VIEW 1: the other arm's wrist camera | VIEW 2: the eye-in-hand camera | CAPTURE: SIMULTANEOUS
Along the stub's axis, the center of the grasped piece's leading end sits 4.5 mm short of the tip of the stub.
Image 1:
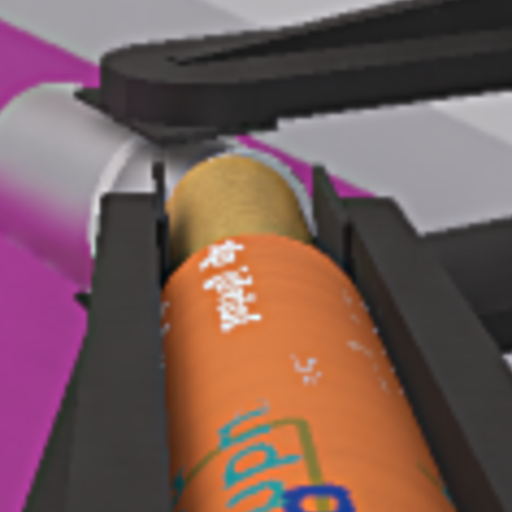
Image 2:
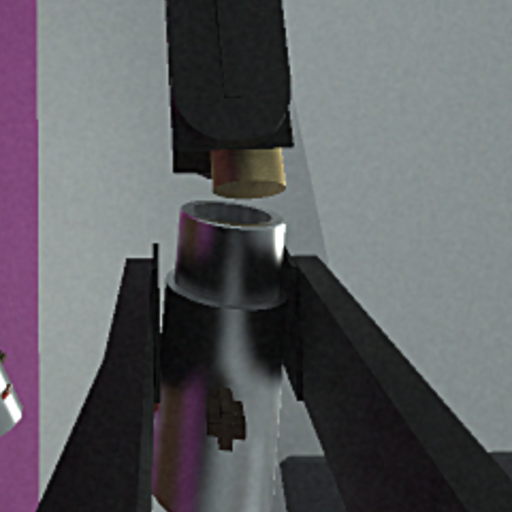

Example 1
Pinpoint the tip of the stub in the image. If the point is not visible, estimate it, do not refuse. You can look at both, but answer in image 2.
(248, 190)
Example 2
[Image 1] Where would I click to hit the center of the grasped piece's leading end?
(242, 250)
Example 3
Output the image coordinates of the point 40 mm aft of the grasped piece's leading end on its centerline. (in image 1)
(83, 179)
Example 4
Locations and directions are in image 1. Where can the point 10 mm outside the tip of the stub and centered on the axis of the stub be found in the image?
(226, 194)
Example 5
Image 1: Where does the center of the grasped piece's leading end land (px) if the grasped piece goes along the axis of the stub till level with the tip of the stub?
(246, 267)
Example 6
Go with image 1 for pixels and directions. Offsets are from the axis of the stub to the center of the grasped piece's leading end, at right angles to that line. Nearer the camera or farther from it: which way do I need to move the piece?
Nearer the camera.
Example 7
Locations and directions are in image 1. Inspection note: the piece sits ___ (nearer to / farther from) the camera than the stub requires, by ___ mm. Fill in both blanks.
Farther from, 3.9 mm
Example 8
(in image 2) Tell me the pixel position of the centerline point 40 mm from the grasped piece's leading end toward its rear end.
(214, 431)
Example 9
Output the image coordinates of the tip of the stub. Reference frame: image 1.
(234, 228)
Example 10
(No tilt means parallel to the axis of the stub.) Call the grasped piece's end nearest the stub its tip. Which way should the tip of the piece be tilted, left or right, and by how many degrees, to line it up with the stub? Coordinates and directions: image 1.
Left, 27 degrees
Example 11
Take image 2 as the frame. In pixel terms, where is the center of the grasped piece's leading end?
(231, 212)
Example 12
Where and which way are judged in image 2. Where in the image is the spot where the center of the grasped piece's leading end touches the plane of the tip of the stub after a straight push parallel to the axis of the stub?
(230, 188)
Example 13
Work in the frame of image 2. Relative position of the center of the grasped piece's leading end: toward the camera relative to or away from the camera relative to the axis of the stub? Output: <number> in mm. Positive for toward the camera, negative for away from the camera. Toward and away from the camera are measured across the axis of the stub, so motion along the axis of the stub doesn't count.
1.6
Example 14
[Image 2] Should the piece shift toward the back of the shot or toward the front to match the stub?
Toward the back
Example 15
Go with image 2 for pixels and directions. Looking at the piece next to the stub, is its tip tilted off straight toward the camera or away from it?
Its tip is tilted off toward the camera.
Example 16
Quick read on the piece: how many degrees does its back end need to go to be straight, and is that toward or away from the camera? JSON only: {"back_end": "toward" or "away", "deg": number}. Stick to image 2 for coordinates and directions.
{"back_end": "toward", "deg": 26}
